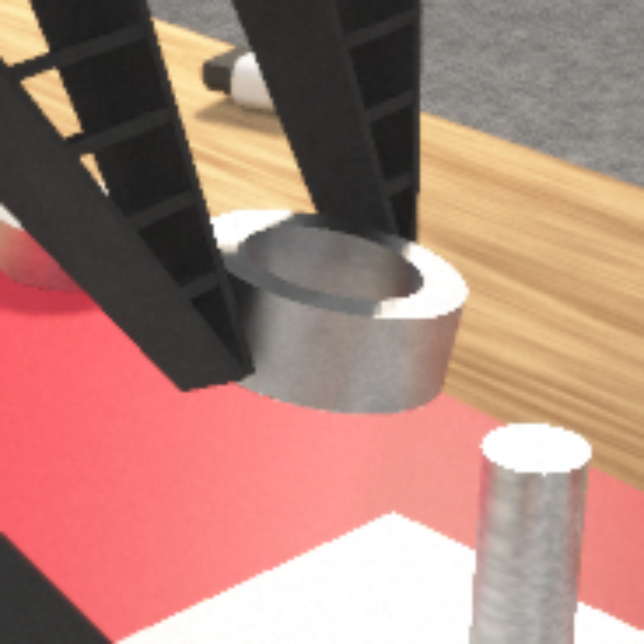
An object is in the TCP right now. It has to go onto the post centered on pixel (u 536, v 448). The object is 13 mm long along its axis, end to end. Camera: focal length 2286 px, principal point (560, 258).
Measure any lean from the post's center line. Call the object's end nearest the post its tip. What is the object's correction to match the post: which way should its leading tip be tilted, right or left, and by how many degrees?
Right, 10 degrees

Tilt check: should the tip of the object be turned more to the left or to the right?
right

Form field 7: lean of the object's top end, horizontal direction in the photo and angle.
Right, 10°

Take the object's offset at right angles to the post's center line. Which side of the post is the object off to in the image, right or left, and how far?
Left, 27.5 mm

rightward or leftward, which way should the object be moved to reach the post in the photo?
rightward

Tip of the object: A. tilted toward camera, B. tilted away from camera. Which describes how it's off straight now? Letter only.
A

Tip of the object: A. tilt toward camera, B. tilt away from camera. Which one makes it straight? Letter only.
B

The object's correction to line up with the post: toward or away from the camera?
Toward

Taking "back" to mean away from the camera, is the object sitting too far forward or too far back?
too far back
